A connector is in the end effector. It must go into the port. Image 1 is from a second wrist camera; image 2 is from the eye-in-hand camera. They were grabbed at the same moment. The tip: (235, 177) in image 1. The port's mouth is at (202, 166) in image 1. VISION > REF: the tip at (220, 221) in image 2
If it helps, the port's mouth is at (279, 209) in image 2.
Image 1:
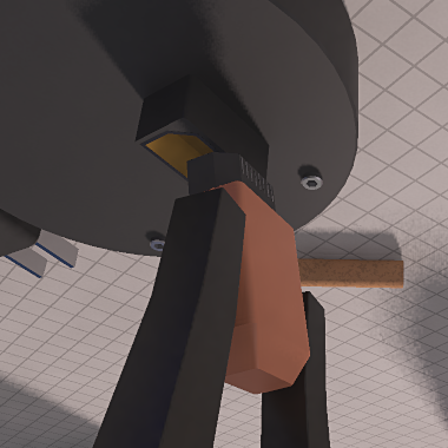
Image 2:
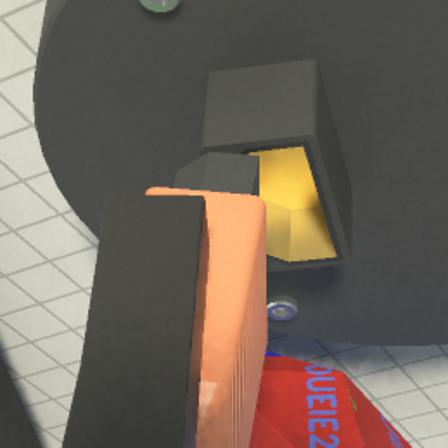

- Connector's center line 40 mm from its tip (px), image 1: (255, 378)
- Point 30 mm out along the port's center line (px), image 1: (183, 300)
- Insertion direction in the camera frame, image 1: [0.02, -0.85, 0.53]
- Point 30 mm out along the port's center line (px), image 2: (271, 437)
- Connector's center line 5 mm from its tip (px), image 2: (214, 250)
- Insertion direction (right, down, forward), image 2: [0.02, -0.85, 0.53]
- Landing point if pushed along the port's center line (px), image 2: (222, 199)
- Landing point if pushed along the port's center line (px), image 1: (236, 164)

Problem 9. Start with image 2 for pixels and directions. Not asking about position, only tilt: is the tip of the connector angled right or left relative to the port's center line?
Right

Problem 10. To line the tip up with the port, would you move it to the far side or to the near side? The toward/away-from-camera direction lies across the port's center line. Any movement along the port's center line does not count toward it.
Far side

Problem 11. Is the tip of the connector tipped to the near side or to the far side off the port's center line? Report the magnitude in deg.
Far side, 11°

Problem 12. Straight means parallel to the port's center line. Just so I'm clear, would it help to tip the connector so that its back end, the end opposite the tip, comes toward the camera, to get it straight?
No

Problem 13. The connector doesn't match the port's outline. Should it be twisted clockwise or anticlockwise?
anticlockwise

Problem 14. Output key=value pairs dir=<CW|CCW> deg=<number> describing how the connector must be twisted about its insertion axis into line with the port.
dir=CCW deg=12
